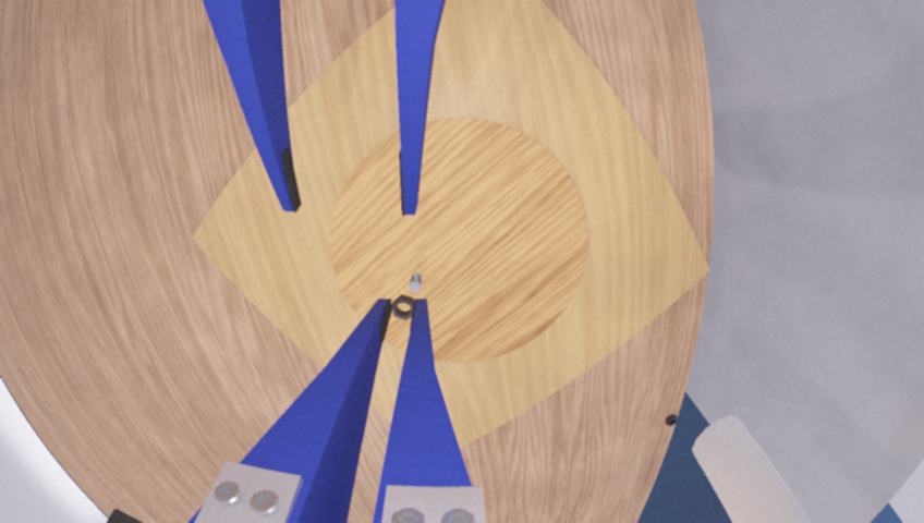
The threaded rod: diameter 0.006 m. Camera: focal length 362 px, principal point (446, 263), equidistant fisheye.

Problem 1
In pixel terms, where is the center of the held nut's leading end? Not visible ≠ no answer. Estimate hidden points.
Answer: (404, 304)
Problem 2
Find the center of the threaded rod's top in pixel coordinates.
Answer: (414, 287)
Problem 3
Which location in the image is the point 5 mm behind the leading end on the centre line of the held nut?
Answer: (403, 309)
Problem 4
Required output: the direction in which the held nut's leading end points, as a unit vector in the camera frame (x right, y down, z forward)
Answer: [0.02, -0.38, 0.92]
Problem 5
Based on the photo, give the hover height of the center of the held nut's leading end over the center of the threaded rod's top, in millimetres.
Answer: 18 mm
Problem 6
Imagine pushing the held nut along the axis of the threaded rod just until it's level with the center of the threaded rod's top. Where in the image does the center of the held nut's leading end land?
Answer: (408, 287)
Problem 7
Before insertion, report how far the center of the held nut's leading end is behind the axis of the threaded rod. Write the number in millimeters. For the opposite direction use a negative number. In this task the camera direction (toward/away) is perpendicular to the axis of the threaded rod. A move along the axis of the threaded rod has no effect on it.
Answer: 1
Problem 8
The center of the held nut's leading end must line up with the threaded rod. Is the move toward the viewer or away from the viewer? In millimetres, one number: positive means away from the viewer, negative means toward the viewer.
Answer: -1
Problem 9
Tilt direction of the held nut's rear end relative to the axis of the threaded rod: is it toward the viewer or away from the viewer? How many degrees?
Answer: Unclear from this view: probably between 10° toward and 18° away. I'd look again from closer, or from another side.
